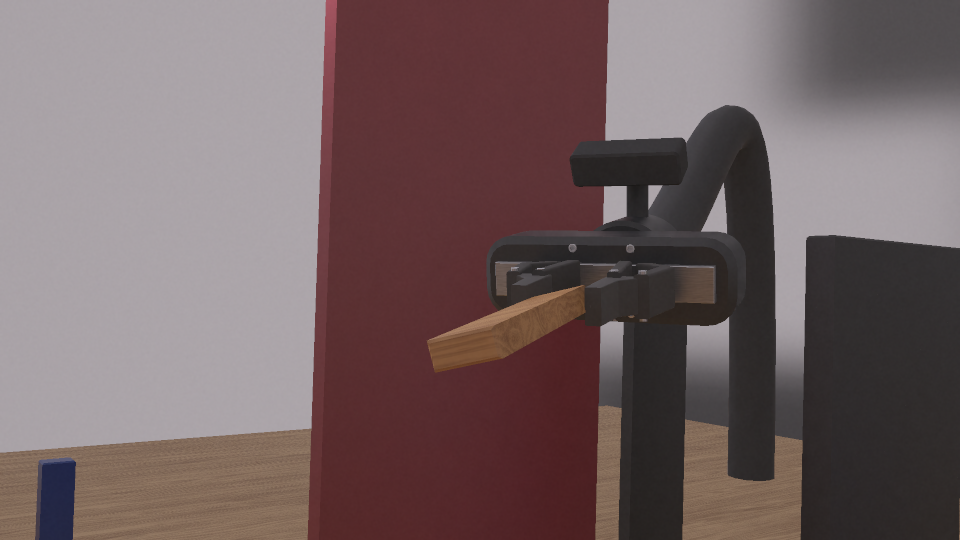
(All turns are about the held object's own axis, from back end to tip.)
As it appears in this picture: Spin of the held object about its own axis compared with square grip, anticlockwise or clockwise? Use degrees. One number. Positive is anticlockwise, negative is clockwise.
14

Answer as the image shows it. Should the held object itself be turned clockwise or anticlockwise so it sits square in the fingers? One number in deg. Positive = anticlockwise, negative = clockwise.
-14

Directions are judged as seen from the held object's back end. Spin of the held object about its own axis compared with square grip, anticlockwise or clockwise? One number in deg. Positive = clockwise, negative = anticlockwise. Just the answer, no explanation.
14
